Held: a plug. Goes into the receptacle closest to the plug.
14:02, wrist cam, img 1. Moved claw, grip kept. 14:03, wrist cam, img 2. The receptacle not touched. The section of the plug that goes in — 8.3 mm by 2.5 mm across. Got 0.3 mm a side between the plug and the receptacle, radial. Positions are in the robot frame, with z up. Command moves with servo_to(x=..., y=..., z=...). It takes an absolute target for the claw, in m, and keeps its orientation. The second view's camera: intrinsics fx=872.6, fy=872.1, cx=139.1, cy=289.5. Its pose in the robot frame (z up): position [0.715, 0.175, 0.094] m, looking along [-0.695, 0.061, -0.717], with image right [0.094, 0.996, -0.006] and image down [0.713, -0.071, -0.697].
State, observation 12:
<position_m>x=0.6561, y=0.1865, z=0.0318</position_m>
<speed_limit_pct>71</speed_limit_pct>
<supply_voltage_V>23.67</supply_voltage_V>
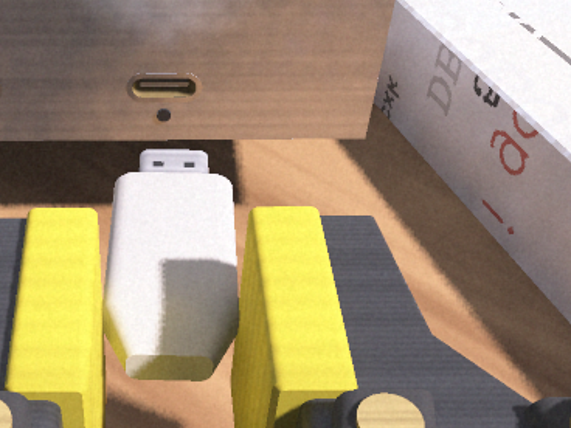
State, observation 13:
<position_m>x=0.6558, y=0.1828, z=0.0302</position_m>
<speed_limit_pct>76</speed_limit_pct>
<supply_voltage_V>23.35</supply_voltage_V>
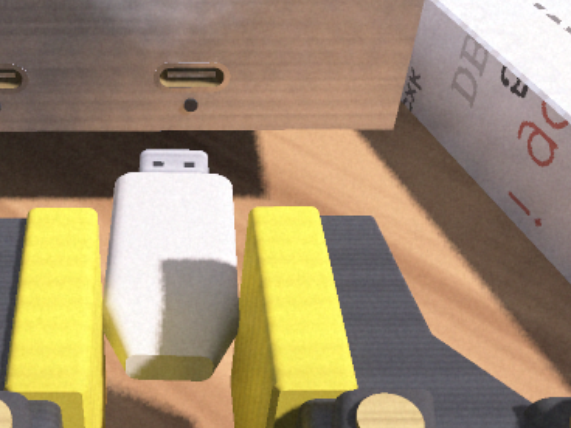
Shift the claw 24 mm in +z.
servo_to(x=0.6558, y=0.1828, z=0.0542)
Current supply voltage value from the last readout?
23.35 V
